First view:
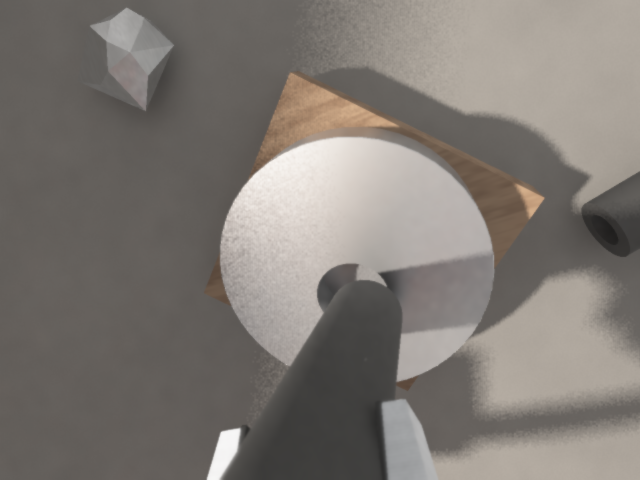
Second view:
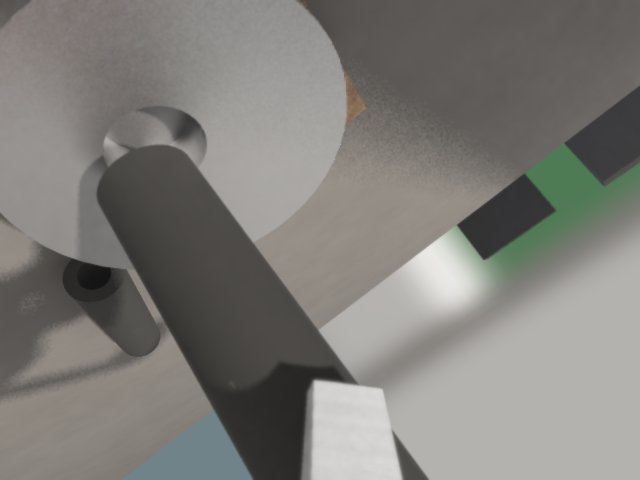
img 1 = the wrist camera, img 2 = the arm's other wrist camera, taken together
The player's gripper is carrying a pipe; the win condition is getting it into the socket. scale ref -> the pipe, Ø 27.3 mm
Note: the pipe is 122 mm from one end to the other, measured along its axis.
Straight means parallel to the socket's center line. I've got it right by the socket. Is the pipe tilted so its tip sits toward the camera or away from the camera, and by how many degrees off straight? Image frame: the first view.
Tip away from the camera, 11.8°

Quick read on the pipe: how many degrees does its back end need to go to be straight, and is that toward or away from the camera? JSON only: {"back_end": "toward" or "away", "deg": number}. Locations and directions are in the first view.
{"back_end": "away", "deg": 11.8}

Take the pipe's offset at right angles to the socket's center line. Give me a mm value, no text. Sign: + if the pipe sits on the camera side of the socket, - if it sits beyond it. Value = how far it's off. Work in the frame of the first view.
-1.7

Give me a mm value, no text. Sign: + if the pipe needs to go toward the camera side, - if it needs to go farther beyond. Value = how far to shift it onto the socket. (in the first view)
1.7

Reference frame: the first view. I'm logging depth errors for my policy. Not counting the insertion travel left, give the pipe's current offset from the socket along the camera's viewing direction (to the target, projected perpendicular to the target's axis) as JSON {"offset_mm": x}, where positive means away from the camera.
{"offset_mm": 1.7}

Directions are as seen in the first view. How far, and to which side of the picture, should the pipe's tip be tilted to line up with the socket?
4.3° to the left

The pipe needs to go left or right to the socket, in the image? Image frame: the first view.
Left

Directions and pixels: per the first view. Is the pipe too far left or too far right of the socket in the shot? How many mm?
Right, 6.1 mm

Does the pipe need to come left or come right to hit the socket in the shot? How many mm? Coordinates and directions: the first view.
Left, 6.1 mm
